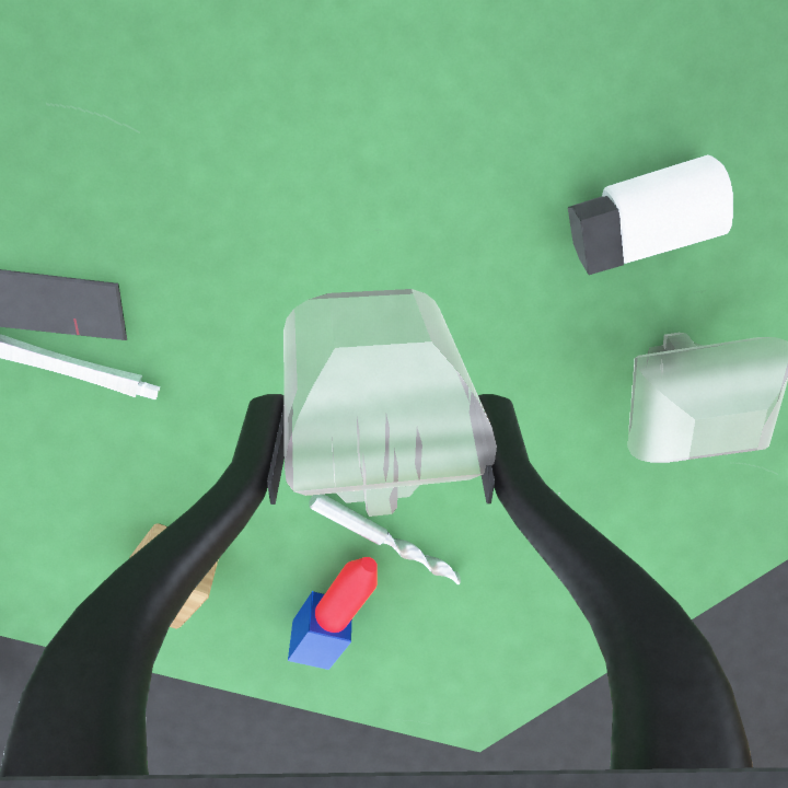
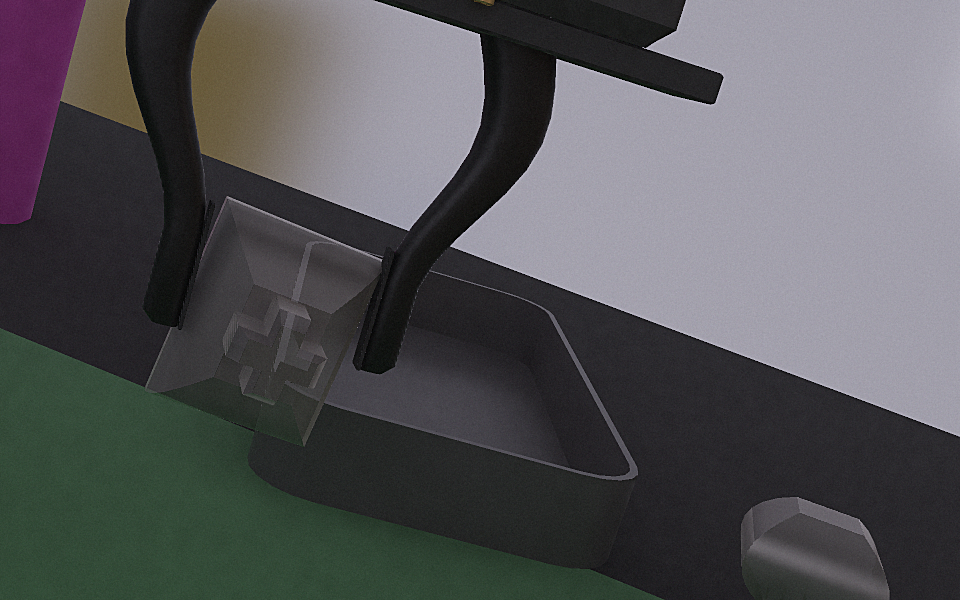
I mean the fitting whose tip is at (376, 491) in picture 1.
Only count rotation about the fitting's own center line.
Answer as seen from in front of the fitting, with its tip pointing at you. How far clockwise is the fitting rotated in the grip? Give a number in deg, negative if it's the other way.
8
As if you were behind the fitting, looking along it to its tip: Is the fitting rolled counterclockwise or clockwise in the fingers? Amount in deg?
8° counterclockwise
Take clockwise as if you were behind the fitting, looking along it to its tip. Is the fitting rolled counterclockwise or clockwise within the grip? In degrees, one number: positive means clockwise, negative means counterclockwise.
-8
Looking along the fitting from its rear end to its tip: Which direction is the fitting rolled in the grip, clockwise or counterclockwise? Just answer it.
counterclockwise
